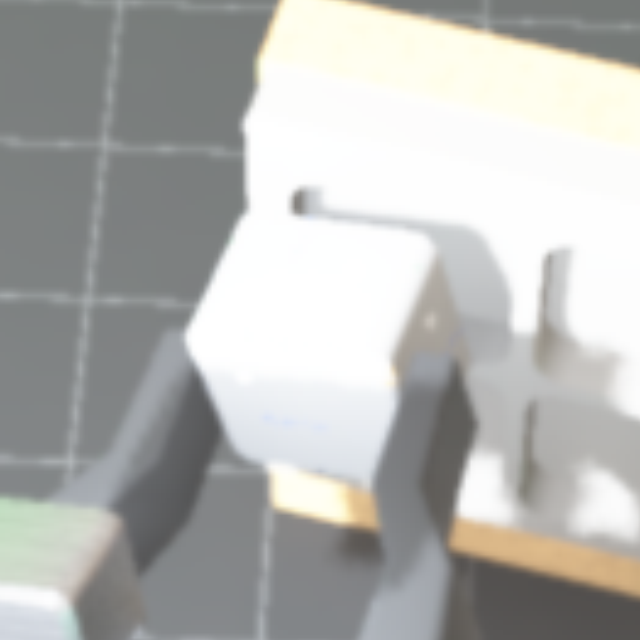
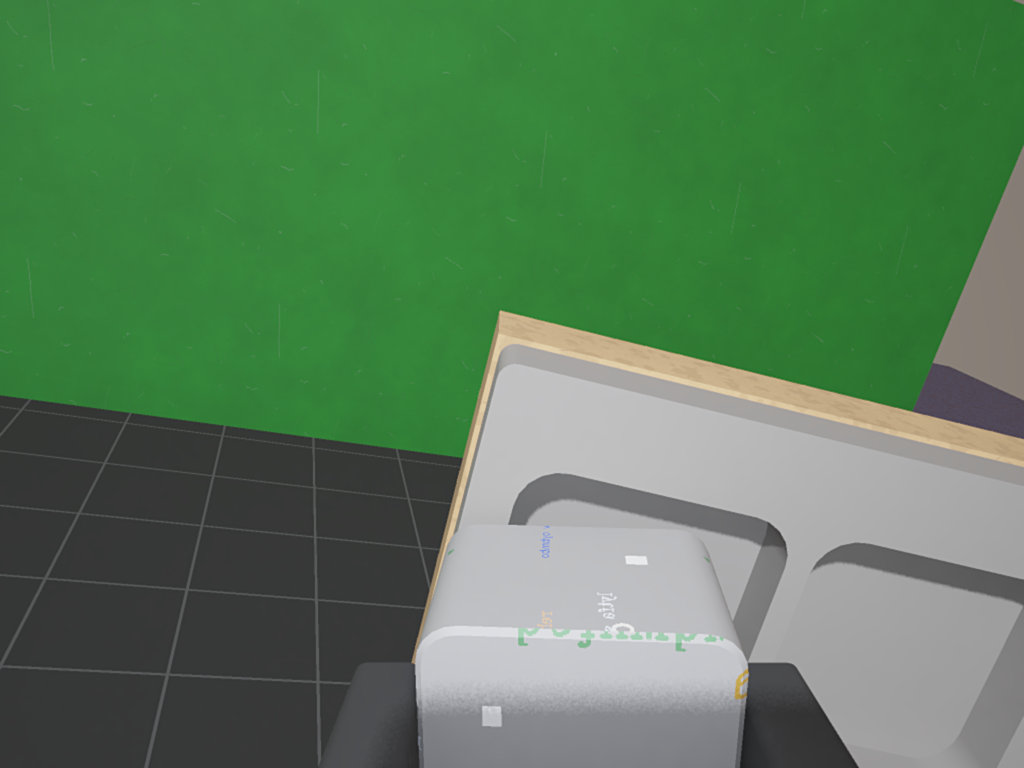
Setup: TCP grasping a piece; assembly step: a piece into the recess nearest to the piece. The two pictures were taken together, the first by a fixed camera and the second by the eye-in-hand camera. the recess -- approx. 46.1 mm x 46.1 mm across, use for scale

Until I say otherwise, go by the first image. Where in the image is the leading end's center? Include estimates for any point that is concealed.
(359, 292)
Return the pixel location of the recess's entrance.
(401, 276)
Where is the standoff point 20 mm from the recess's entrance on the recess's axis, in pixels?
(373, 356)
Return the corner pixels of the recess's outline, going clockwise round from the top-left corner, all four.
(287, 174), (521, 230), (509, 372), (290, 318)
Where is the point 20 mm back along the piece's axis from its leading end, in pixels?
(325, 370)
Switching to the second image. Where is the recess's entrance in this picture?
(623, 617)
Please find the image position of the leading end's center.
(574, 639)
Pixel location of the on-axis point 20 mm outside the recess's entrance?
(641, 696)
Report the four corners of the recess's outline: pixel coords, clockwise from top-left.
(524, 463), (800, 527), (711, 754), (459, 701)
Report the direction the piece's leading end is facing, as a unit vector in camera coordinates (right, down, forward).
[0.06, -0.28, 0.96]
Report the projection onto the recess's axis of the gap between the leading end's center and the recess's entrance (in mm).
3.0 mm
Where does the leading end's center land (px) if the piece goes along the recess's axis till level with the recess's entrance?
(572, 629)
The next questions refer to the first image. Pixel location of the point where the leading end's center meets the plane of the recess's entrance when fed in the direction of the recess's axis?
(363, 280)
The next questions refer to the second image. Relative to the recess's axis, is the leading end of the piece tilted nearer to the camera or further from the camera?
Further
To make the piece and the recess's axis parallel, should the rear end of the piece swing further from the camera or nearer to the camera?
Further
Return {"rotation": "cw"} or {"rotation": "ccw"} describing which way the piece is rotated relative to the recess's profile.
{"rotation": "ccw"}
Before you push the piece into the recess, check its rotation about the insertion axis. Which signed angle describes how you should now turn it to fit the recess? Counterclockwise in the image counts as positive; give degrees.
-14°
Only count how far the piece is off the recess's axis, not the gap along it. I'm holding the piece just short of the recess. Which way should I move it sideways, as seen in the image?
Right.
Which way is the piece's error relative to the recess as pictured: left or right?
Left
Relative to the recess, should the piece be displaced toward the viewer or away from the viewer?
Toward the viewer
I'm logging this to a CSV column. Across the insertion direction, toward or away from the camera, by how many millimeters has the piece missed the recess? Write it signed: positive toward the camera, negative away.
-0.7
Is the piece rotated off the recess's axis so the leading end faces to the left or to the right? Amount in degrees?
Right, 3°
